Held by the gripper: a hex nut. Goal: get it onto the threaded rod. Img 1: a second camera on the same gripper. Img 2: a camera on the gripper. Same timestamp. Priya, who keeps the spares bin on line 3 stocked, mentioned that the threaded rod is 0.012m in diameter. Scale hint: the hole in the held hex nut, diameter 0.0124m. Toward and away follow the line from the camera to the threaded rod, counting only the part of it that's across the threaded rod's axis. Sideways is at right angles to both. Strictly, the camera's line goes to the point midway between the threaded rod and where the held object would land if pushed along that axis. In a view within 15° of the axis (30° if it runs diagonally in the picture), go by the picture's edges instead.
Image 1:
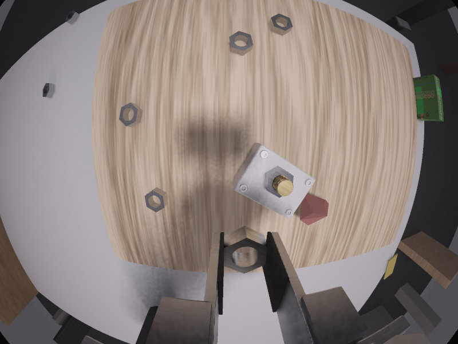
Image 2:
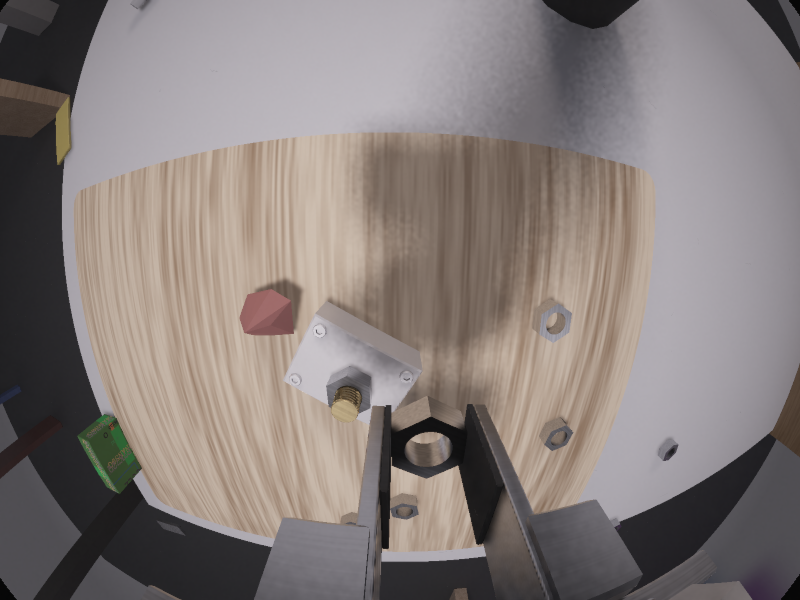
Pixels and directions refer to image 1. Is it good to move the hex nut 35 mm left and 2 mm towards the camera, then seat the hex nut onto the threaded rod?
No. That move goes the wrong way. Move the hex nut 35 mm right and 2 mm towards the camera. Then guide it straight on.
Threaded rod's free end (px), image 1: (285, 188)
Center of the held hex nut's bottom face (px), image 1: (243, 244)
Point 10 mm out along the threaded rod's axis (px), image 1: (290, 193)
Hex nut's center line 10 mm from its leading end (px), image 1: (245, 257)
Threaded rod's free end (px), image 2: (344, 412)
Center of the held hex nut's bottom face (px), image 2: (425, 427)
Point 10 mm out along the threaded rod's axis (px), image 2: (340, 426)
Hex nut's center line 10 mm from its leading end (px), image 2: (428, 449)
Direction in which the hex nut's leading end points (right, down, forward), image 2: [0.00, -0.21, 0.98]
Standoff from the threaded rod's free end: 33 mm
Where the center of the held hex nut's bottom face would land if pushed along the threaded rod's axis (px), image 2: (418, 374)
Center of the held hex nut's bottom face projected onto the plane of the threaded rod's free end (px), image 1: (239, 214)

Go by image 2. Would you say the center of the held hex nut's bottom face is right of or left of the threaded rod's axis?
Right

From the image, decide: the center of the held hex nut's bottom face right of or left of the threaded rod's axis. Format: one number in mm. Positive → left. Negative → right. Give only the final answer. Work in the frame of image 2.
-28
